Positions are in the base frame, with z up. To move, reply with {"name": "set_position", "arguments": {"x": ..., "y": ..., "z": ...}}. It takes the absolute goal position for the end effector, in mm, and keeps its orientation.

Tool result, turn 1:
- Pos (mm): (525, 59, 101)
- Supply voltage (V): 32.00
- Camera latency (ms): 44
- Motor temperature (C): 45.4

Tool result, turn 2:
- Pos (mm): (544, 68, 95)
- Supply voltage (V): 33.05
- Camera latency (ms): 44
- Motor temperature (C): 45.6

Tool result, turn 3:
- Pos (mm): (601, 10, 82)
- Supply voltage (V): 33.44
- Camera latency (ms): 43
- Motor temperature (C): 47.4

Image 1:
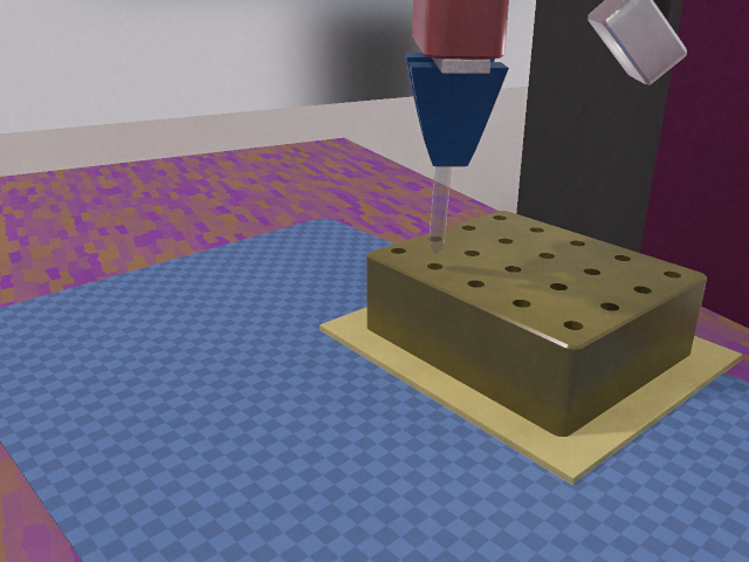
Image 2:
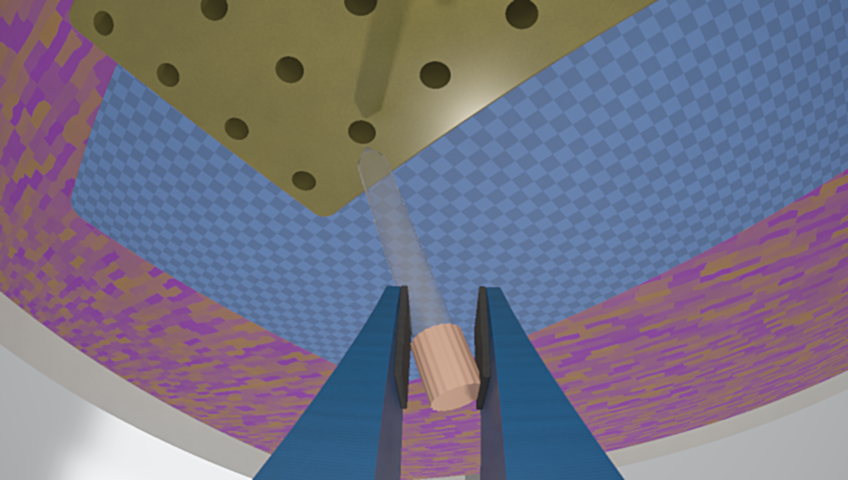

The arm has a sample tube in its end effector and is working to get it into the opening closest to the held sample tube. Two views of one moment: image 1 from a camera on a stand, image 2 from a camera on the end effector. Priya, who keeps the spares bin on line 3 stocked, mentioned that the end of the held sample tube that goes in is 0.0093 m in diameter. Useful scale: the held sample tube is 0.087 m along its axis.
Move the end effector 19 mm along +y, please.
{"name": "set_position", "arguments": {"x": 601, "y": 29, "z": 82}}
